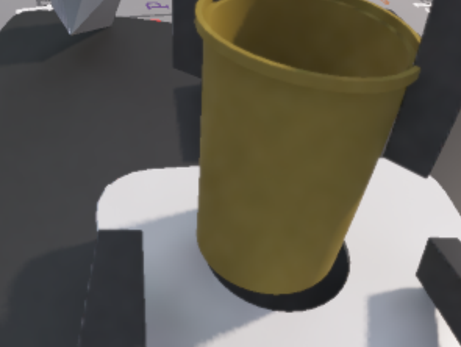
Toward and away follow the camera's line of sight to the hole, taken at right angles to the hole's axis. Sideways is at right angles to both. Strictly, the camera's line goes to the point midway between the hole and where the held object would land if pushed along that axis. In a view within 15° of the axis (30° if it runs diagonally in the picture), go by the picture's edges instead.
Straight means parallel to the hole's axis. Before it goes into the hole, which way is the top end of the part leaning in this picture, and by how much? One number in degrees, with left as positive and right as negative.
2°
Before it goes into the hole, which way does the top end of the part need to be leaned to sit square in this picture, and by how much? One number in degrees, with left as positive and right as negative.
-2°
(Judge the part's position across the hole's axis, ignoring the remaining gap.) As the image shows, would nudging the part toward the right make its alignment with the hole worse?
No
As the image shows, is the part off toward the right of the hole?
No
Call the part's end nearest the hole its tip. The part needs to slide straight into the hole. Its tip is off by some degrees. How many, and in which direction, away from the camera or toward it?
2 degrees, toward the camera.
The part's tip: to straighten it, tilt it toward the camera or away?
Away, by 2°.
